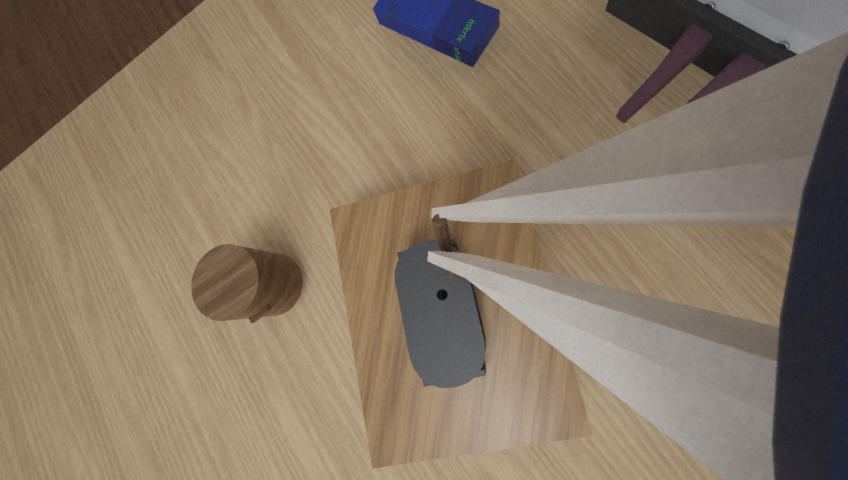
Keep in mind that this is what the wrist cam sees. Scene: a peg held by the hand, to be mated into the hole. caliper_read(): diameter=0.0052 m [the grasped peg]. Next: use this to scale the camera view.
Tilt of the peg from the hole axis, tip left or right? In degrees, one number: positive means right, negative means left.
-1
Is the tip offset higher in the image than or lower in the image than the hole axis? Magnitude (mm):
higher, 10.1 mm
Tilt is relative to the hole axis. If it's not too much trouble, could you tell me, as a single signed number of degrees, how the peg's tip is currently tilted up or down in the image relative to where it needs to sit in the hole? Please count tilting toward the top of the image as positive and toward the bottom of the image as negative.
-17°
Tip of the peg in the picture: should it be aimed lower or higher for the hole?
higher
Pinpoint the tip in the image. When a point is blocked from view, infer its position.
(452, 274)
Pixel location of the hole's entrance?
(442, 294)
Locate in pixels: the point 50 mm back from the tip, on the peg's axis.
(441, 228)
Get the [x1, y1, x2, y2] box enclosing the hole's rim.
[436, 289, 447, 299]
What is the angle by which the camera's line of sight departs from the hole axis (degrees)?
8°
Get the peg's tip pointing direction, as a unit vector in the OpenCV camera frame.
[0.16, 0.44, 0.89]
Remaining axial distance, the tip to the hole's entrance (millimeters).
Unclear from nearly end-on: about 0 to 9 mm. A side view would settle it.
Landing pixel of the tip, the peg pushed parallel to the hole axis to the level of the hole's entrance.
(454, 275)
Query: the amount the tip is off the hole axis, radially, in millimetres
12.0 mm
